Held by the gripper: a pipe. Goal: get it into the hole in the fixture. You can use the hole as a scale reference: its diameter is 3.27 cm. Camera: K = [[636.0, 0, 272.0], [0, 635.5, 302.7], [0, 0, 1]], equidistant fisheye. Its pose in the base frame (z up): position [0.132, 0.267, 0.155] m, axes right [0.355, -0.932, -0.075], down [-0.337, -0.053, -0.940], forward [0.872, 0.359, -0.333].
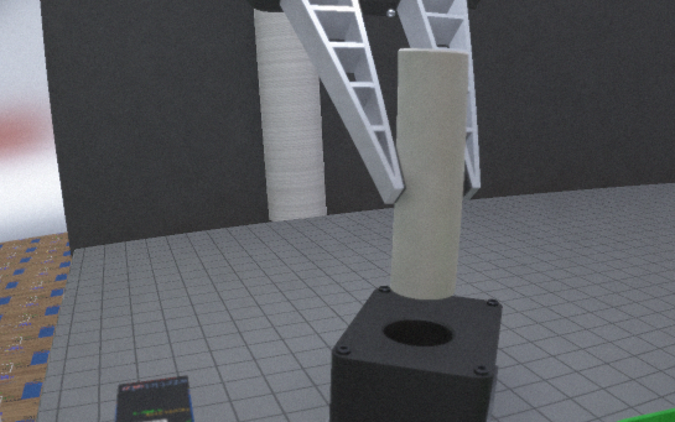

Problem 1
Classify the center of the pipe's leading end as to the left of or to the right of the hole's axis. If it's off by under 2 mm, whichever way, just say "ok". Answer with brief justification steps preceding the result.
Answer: Leading end at (422, 288), hole at (418, 330)
Gap along the axis ≈ 21.0 mm
Pushed straight in, it lands at (419, 330)
Its miss has a component of 0.7 px right
Scale that way ≈ 2.13 px/mm
Offset = 0.7 / 2.13 = 0.3 mm
So: ok
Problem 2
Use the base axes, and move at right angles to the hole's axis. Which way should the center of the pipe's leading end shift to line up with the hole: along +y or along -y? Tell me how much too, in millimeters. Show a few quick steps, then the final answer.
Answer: Move right ≈ -0.4 mm, along [0.12, -0.99, -0.07]
Move to the far side ≈ -0.2 mm, along [0.99, 0.12, 0.01]
y: -0.4 × -0.99 + -0.2 × 0.12 = 0.4 mm
So: 0.4 mm +y
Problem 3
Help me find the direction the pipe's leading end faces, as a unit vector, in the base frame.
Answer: [0.00, 0.07, -1.00]
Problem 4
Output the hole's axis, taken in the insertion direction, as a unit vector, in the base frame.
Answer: [0.00, 0.07, -1.00]
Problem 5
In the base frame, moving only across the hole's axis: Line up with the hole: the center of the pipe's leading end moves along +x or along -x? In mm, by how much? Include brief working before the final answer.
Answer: Move right ≈ -0.4 mm, along [0.12, -0.99, -0.07]
Move to the far side ≈ -0.2 mm, along [0.99, 0.12, 0.01]
x: -0.4 × 0.12 + -0.2 × 0.99 = -0.2 mm
So: 0.2 mm -x
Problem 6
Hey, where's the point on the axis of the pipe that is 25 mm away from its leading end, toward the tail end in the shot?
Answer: (426, 234)
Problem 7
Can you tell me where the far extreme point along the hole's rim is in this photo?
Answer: (419, 317)
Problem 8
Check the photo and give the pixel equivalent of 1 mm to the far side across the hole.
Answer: 0.8
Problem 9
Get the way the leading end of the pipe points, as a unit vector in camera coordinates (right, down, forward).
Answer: [0.01, 0.93, 0.36]
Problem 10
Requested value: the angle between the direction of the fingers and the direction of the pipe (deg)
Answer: 39
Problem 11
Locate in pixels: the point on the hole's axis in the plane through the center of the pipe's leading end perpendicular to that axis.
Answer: (421, 288)
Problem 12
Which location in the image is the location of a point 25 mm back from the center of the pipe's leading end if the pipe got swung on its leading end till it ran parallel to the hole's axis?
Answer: (426, 234)
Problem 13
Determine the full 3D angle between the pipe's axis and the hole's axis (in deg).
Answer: 0
